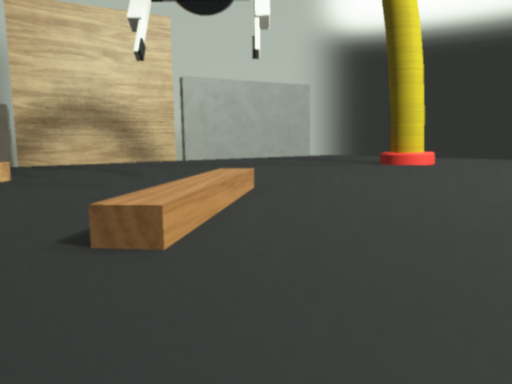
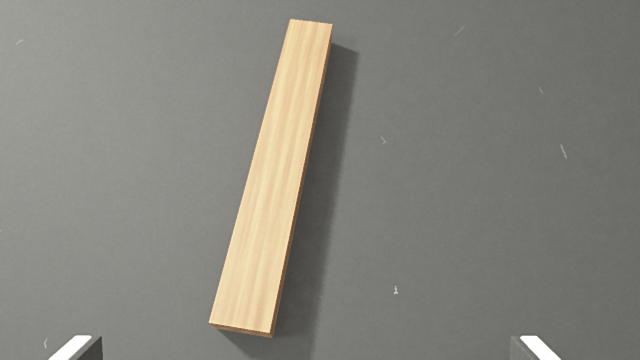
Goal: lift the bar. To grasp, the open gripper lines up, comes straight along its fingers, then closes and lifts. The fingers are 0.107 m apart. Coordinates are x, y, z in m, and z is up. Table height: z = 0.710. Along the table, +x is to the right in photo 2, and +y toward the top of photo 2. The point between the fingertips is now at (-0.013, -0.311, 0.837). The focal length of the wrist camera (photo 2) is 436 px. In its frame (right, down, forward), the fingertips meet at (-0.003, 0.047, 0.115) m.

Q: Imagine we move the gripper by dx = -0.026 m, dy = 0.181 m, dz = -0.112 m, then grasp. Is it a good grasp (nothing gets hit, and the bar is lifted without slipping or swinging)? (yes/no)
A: yes

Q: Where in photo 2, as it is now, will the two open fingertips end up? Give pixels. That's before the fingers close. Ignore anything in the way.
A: (197, 92) and (353, 92)

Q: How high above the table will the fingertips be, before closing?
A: 0.014 m

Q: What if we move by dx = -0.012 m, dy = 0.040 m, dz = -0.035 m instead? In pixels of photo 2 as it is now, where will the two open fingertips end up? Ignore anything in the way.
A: (136, 254) and (419, 254)

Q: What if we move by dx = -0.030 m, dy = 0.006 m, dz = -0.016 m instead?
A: (31, 343) and (386, 343)

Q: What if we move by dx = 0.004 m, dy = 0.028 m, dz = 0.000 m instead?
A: (138, 255) and (502, 256)
